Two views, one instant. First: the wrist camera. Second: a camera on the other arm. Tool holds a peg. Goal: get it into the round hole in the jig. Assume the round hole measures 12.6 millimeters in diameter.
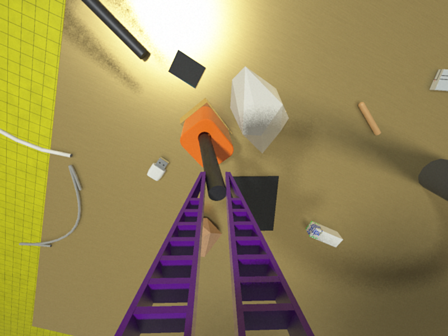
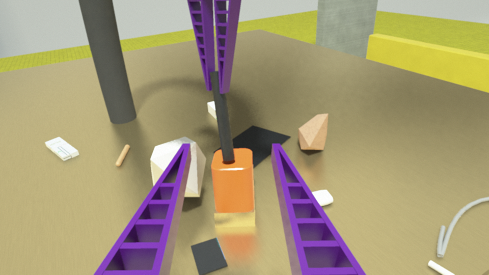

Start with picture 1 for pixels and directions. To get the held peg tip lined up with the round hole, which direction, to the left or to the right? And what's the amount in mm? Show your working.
Tip at [204, 139], round hole at [204, 138]
Gap along the axis ≈ 2.9 mm
Pushed straight in, it lands at [204, 138]
Its miss has a component of 0.0 px to the left
Scale that way ≈ 1.1 px/mm
Offset = 0.0 / 1.1 = 0.0 mm
So: 0.0 mm

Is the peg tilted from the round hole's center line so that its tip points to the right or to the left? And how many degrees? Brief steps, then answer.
Tip at [204, 139]
50 mm back along its center line: [211, 167]
If it were straight, that would be at [205, 167]
The difference has a component of 6.4 px to the right
At about 1.43 px/mm, that's 6.4 / 1.43 = 4.5 mm
Its rear end leans asin(4.5 / 50) = 5° that way, so its tip points to the left
So: left, 5°
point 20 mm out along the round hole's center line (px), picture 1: [204, 147]
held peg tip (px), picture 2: [228, 158]
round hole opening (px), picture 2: [228, 161]
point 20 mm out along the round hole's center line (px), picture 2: [227, 141]
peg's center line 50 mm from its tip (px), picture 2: [221, 105]
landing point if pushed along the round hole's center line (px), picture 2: [229, 161]

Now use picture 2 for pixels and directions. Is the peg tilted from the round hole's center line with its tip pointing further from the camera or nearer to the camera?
nearer

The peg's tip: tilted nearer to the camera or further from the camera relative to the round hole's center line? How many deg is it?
nearer, 4°
